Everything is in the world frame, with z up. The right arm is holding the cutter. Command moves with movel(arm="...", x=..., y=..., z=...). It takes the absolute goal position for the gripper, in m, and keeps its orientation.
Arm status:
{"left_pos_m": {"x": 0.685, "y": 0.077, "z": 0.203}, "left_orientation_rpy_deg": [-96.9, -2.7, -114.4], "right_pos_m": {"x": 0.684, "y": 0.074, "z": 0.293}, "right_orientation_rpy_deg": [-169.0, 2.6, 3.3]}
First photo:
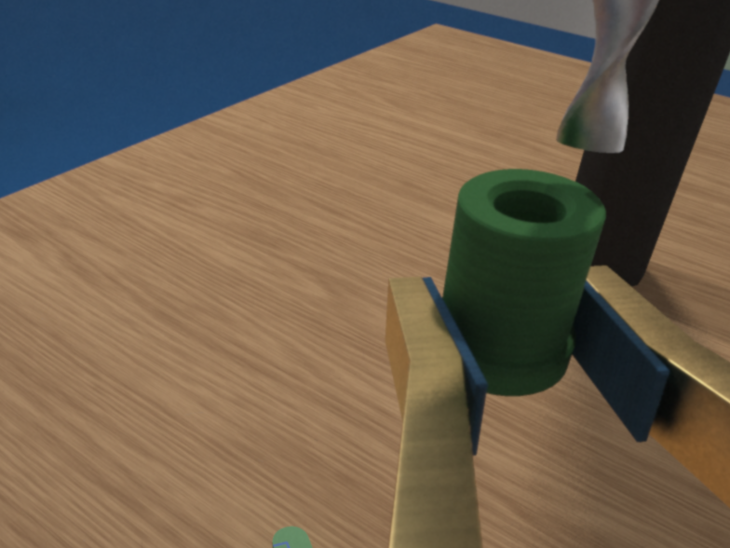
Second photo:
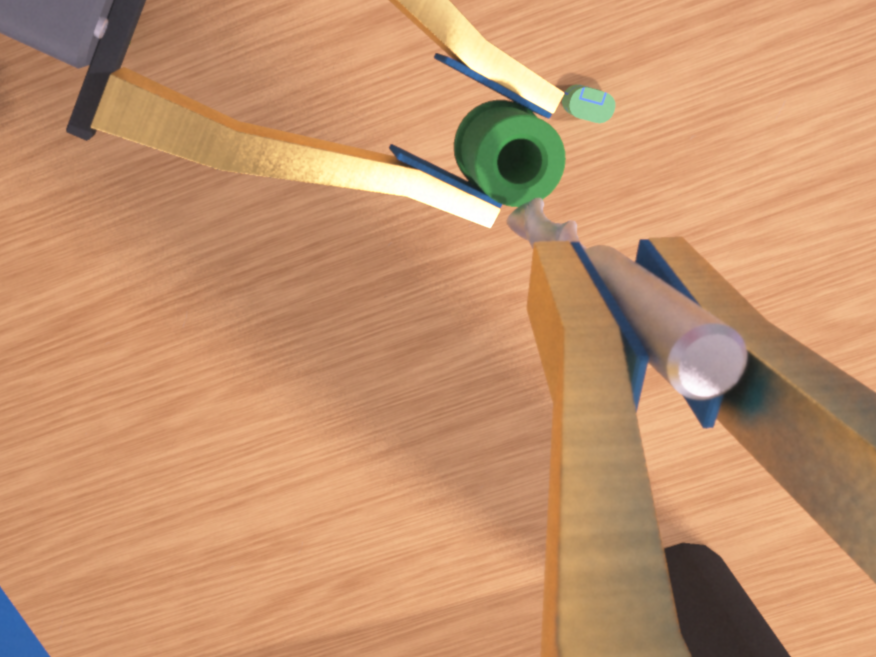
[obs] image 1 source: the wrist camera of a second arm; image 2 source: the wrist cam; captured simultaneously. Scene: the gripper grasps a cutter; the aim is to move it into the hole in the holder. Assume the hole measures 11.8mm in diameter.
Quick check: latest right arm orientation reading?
[-169.0, 2.6, 3.3]
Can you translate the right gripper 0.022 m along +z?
movel(arm="right", x=0.684, y=0.074, z=0.315)
